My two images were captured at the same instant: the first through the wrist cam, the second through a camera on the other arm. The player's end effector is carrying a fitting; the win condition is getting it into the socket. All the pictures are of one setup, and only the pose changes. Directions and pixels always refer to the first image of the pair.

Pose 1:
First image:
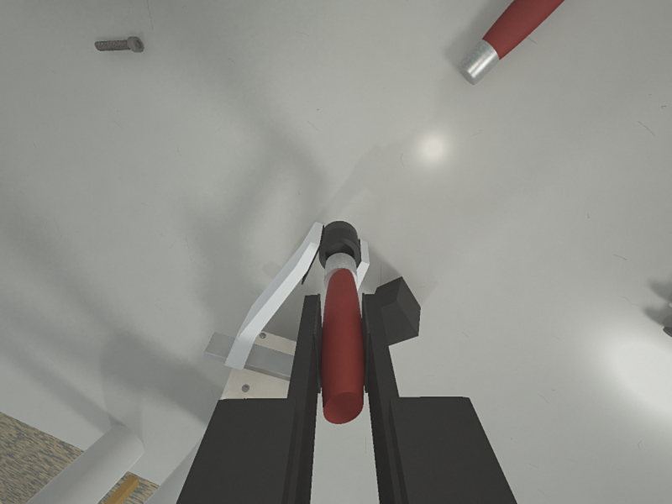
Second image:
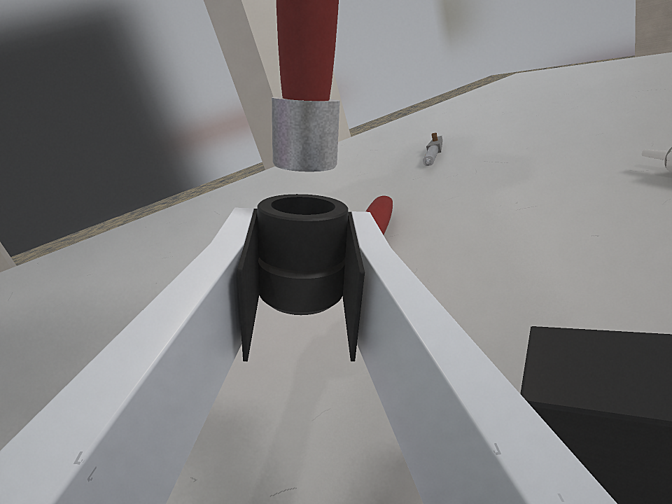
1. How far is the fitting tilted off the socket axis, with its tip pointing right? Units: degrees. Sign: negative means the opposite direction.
0.6
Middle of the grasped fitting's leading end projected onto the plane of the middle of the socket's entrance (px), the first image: (340, 256)
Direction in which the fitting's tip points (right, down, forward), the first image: [0.01, -0.45, 0.89]

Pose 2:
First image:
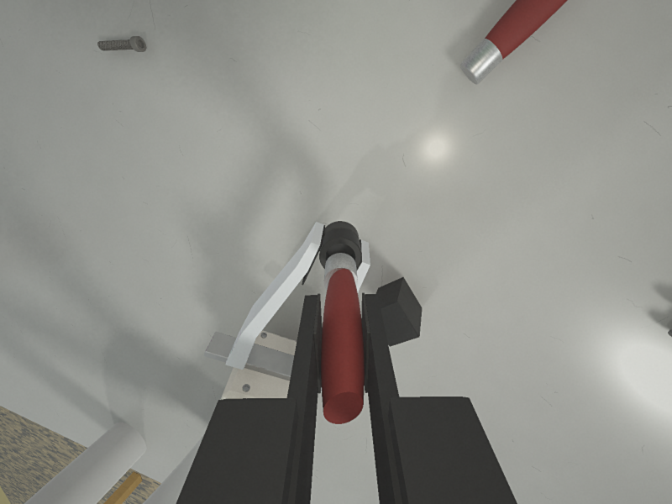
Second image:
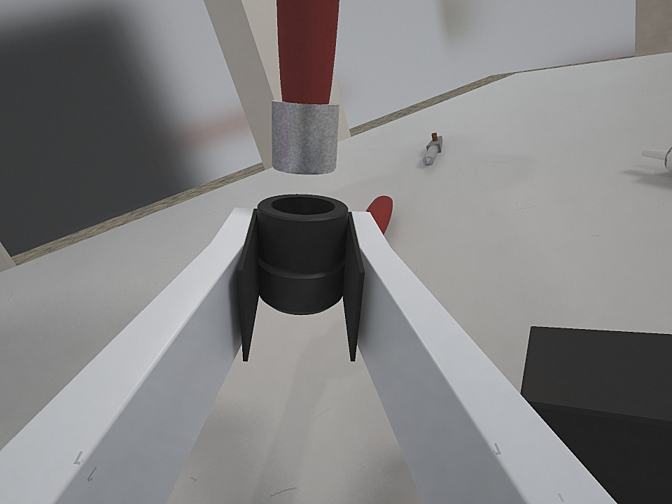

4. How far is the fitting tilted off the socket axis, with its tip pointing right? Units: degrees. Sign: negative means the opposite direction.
0.0
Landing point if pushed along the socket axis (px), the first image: (340, 257)
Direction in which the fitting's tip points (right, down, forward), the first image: [0.01, -0.45, 0.89]

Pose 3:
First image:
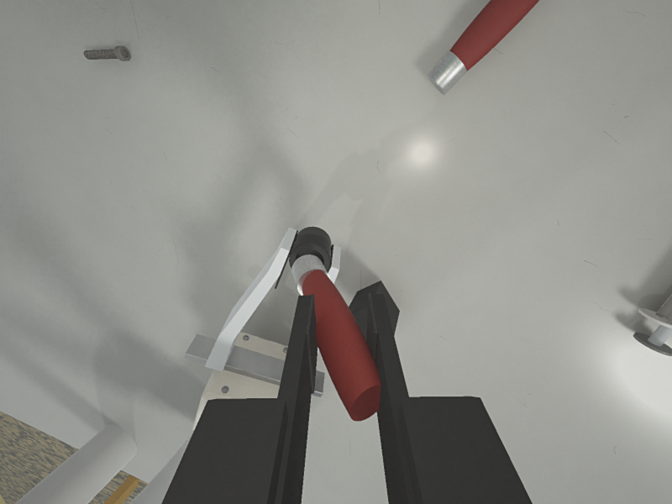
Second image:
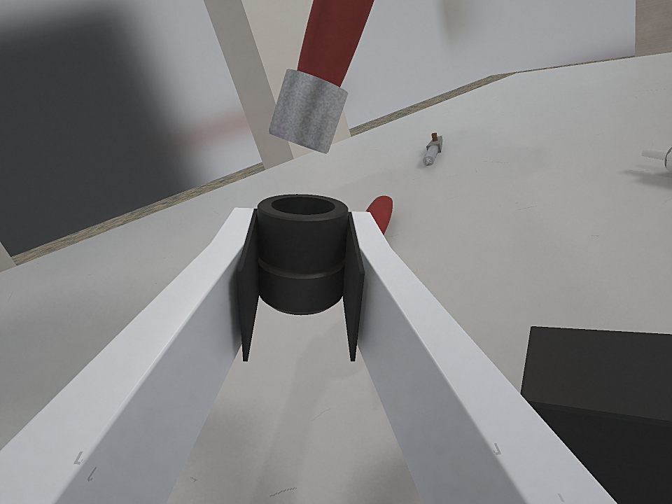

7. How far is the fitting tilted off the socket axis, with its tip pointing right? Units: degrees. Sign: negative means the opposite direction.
-17.8
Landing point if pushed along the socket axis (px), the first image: (309, 254)
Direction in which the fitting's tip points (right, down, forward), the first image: [-0.31, -0.43, 0.85]

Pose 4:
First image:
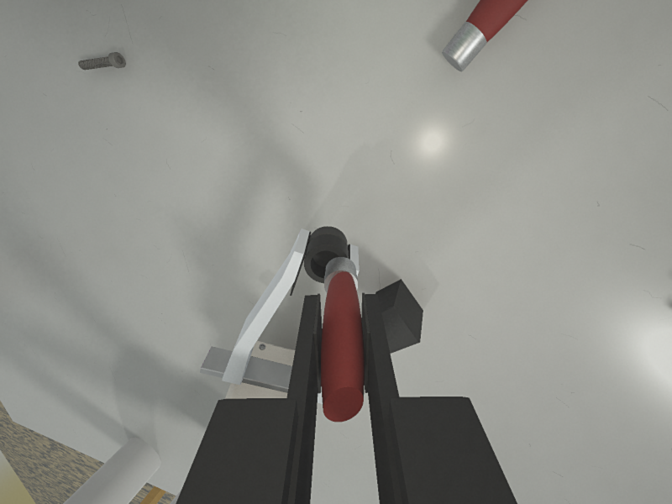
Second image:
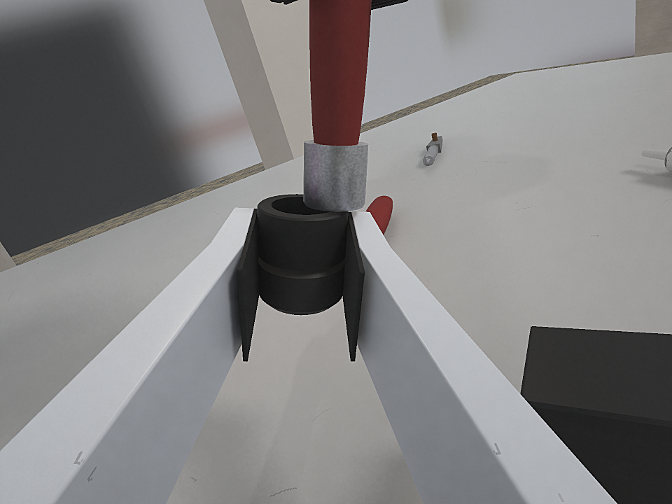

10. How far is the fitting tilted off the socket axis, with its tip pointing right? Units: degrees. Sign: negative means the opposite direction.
0.2
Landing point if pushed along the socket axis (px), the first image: (340, 269)
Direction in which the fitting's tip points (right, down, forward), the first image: [0.01, -0.41, 0.91]
